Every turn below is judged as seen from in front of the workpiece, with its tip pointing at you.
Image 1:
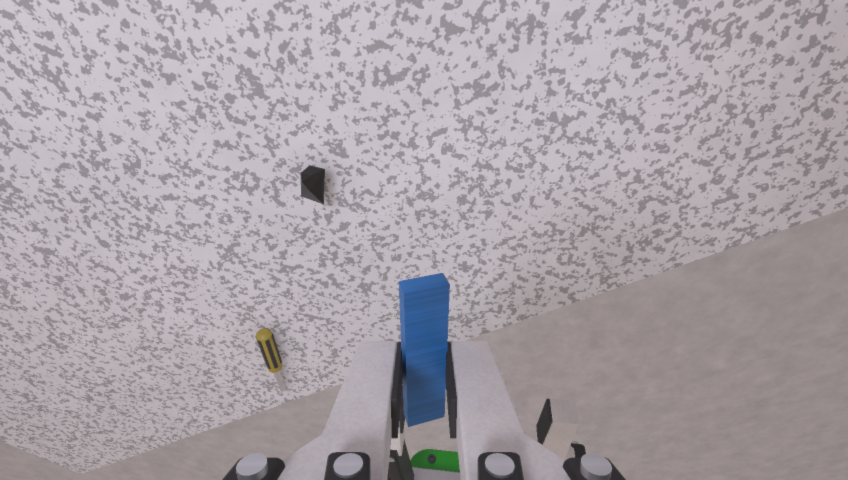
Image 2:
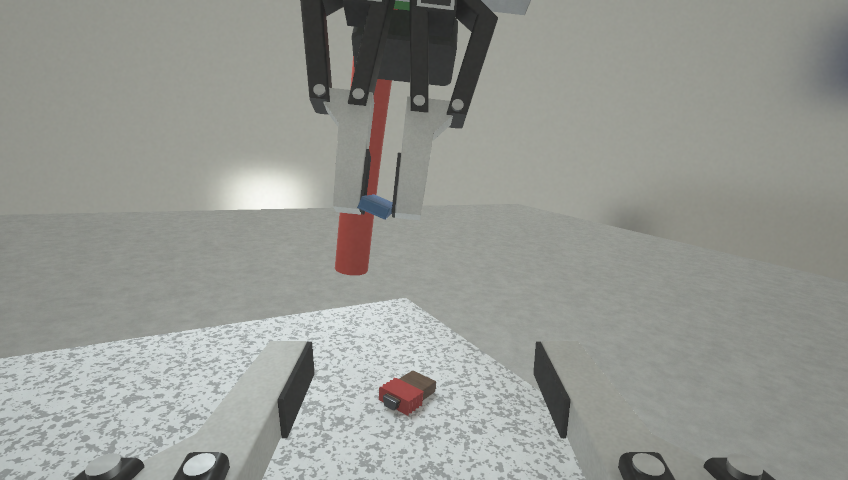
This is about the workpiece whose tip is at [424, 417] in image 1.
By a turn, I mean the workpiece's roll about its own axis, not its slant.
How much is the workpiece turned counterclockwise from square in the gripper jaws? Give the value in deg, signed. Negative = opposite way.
-18
